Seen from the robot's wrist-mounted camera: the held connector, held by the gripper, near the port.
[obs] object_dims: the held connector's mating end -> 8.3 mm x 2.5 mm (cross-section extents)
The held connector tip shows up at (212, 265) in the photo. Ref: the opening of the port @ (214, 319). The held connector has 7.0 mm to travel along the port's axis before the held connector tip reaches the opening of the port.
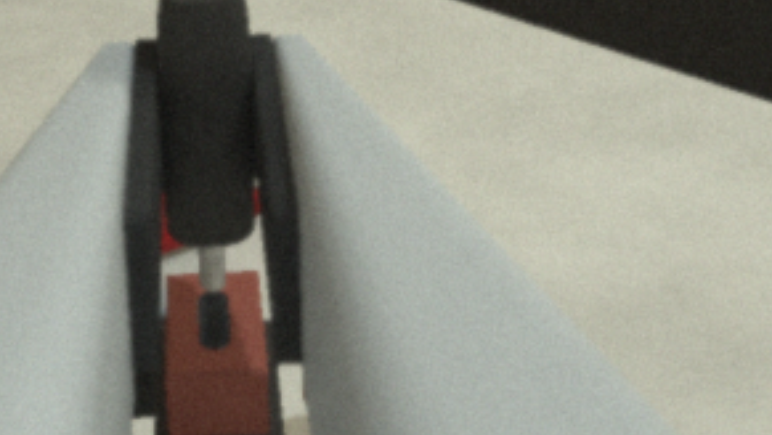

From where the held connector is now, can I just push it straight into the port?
Yes. It's lined up and straight, so push it straight in.
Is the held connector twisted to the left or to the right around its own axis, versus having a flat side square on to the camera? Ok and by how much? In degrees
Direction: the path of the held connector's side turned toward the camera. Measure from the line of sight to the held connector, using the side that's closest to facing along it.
right, 0.2°
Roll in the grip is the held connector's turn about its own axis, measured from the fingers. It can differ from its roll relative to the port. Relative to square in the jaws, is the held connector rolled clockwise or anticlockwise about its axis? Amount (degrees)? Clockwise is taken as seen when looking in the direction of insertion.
0.0°
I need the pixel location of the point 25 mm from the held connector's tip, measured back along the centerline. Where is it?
(203, 40)
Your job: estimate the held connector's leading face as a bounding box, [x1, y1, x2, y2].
[198, 239, 226, 293]
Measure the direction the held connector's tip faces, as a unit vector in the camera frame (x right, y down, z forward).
[0.03, 0.88, 0.48]
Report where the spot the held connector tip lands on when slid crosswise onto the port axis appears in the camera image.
(211, 263)
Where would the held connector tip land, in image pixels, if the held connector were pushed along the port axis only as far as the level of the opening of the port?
(214, 321)
